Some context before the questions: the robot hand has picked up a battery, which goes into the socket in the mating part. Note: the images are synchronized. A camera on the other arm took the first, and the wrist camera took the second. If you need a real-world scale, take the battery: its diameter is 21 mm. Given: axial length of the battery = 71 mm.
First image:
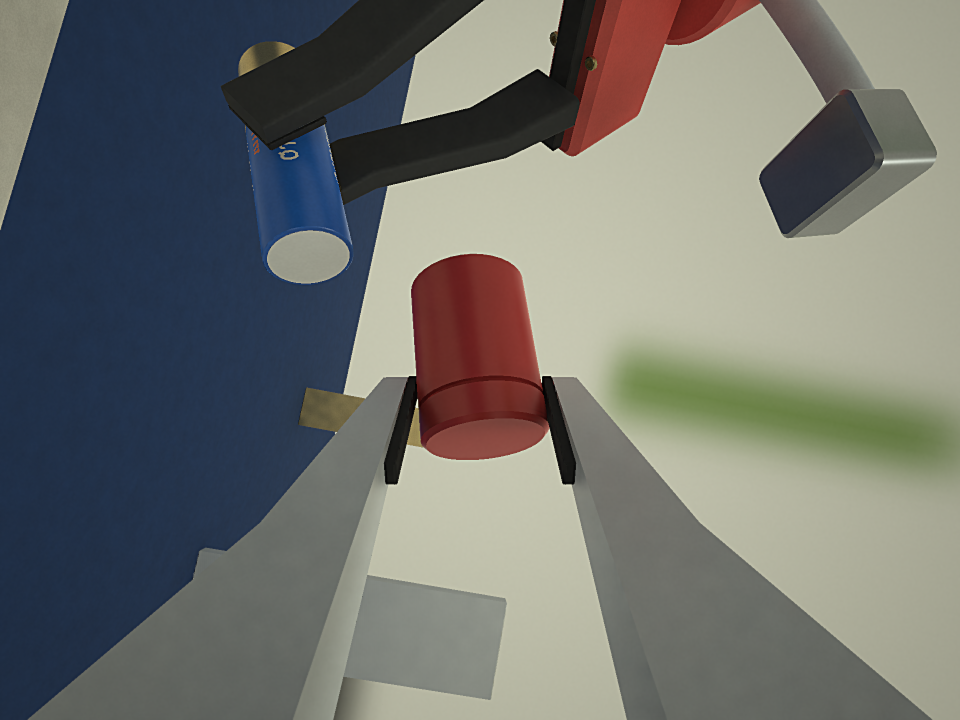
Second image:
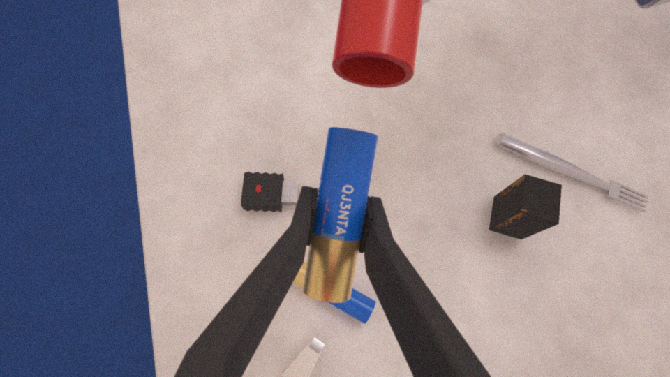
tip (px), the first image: (309, 258)
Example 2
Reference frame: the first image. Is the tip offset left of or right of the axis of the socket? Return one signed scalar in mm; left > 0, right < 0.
36.7
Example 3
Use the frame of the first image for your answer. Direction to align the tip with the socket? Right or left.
right
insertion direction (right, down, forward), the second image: [0.14, -0.98, 0.11]
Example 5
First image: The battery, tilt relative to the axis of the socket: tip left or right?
right
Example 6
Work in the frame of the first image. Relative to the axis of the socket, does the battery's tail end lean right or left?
left
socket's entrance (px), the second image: (372, 72)
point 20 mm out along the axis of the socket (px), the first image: (459, 224)
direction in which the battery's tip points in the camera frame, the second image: [0.16, -0.98, -0.06]
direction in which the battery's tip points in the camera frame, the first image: [0.28, 0.85, -0.44]
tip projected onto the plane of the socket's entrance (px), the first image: (307, 295)
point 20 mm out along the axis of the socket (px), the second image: (363, 131)
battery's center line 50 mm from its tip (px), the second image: (333, 248)
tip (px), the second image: (353, 131)
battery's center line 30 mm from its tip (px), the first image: (293, 170)
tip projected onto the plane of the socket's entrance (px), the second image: (356, 107)
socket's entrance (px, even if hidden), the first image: (467, 288)
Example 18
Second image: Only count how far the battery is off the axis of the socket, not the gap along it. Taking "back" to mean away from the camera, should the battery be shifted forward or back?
forward
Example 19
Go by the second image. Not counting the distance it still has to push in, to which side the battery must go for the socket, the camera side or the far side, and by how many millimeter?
To the camera side, 36.6 mm.
